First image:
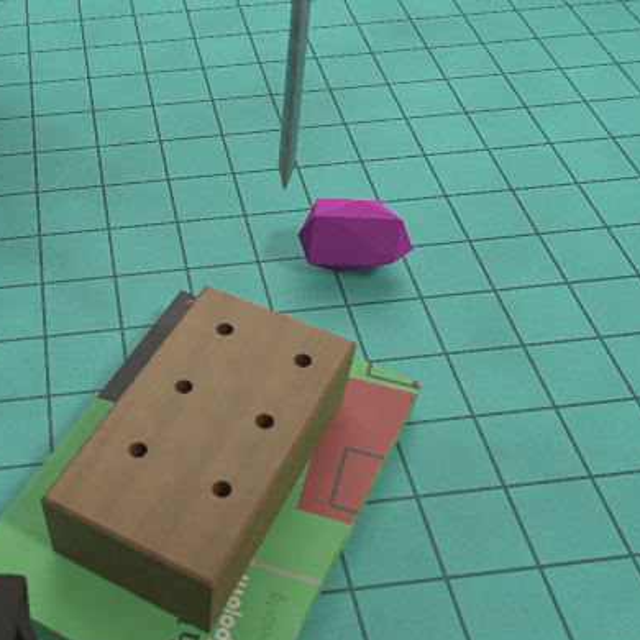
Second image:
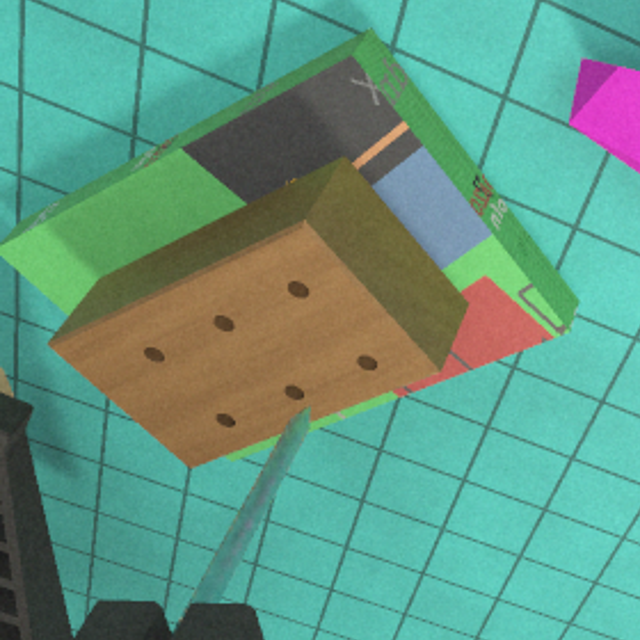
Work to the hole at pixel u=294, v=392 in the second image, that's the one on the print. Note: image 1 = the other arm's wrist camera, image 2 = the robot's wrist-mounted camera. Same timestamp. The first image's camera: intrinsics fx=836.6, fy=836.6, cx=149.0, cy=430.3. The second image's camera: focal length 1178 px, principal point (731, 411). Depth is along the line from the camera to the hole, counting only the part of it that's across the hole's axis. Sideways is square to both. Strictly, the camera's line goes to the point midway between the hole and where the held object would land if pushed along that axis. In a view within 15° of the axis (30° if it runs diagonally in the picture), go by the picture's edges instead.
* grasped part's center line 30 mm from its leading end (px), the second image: (228, 556)
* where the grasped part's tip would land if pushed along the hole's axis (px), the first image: (270, 301)
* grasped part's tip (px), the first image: (284, 189)
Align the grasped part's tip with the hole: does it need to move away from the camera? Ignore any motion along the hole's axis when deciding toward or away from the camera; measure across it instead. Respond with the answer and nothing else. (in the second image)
yes
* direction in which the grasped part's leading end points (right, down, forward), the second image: [0.02, -0.59, 0.81]
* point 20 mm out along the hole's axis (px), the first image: (275, 344)
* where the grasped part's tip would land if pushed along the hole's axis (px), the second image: (371, 287)
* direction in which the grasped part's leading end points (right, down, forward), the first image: [0.03, 0.71, 0.70]
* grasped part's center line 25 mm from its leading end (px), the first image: (298, 38)
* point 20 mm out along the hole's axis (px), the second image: (247, 478)
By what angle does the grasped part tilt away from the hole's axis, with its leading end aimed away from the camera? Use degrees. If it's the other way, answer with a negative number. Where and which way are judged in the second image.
9
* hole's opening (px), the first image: (264, 421)
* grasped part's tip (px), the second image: (308, 406)
